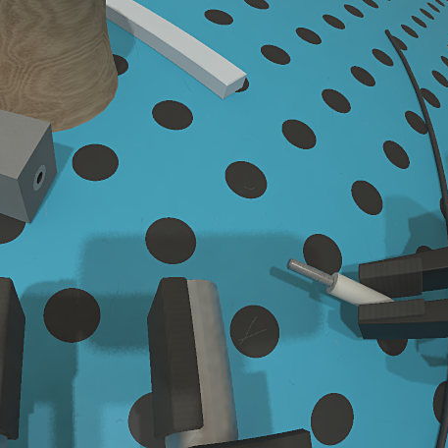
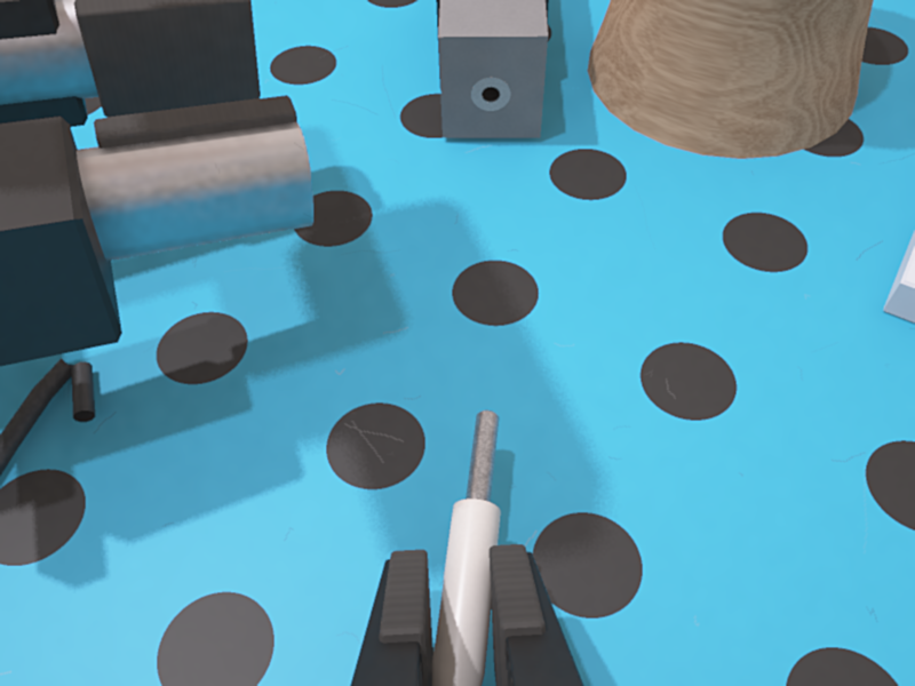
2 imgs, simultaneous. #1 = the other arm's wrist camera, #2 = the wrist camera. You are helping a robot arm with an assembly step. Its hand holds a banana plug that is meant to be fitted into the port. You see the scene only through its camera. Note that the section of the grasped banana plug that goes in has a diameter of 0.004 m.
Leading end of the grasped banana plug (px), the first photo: (288, 262)
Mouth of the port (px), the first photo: (39, 177)
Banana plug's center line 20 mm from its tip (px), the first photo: (336, 284)
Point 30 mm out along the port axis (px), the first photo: (121, 204)
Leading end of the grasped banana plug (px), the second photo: (488, 414)
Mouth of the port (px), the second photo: (490, 94)
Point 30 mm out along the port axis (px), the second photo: (491, 179)
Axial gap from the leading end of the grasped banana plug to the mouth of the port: 90 mm
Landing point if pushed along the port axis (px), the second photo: (487, 94)
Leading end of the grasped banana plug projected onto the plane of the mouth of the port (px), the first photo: (38, 179)

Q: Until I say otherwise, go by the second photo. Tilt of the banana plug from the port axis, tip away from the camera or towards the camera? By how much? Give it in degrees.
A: 0°

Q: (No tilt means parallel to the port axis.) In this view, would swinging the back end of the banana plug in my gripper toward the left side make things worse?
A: Yes

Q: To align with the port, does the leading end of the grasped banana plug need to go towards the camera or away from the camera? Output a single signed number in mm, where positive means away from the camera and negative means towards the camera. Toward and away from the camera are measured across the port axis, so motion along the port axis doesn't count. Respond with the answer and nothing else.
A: 0

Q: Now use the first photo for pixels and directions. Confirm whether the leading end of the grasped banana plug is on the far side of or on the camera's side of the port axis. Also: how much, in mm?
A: 0 mm

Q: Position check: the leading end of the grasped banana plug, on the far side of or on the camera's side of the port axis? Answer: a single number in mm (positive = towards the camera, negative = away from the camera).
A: 0
